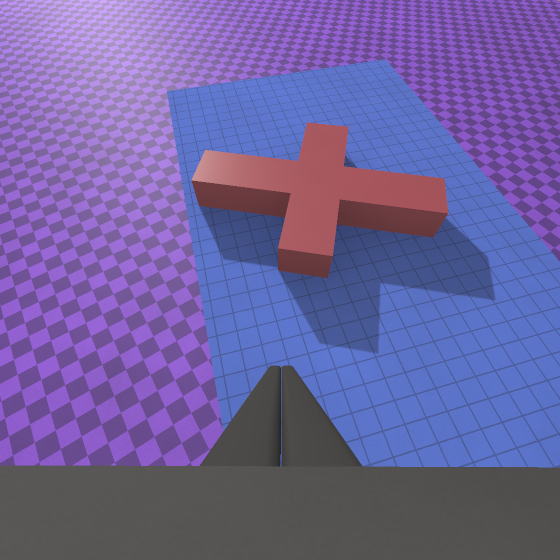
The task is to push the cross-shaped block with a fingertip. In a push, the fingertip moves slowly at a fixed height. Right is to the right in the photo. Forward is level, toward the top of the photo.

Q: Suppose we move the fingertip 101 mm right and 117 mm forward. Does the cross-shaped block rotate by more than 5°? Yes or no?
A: Yes

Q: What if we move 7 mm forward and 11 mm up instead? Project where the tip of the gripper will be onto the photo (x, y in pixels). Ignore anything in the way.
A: (281, 354)

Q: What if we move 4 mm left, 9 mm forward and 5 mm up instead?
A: (272, 355)

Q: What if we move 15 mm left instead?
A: (246, 378)

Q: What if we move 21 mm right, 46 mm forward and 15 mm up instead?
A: (324, 271)

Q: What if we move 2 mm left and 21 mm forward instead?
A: (277, 333)

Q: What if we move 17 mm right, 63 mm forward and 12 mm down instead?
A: (311, 273)
